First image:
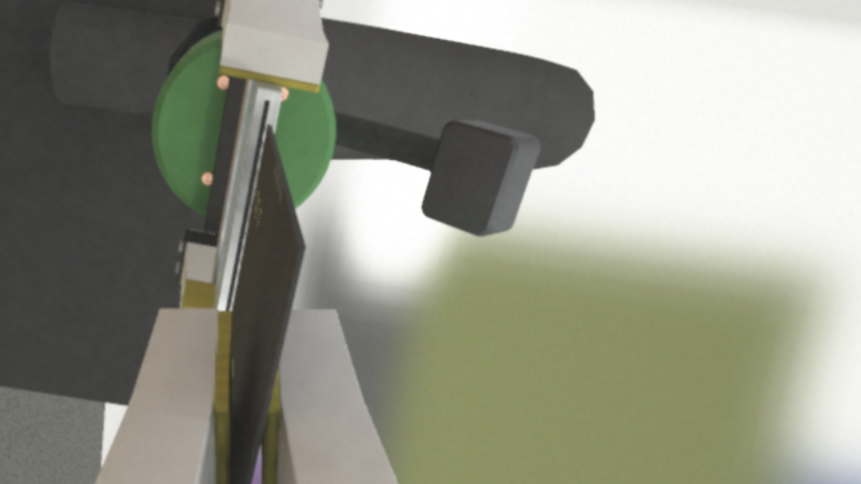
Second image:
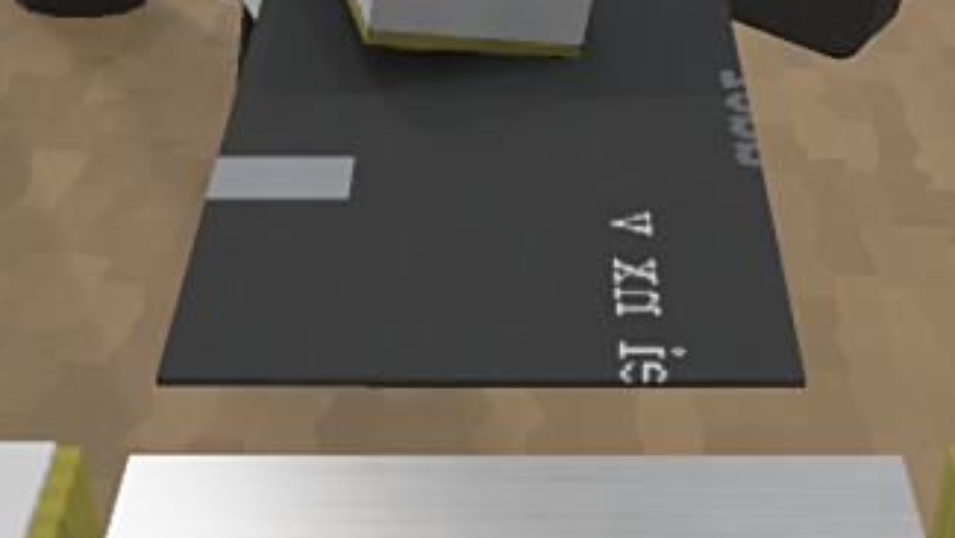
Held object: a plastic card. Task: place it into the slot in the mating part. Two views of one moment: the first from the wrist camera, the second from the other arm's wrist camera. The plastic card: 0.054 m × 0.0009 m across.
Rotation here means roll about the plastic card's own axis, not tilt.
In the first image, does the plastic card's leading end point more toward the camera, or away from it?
Away
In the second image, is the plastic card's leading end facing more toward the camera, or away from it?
Toward
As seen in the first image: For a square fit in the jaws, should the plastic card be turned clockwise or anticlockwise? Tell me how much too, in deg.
Anticlockwise, 10.3°
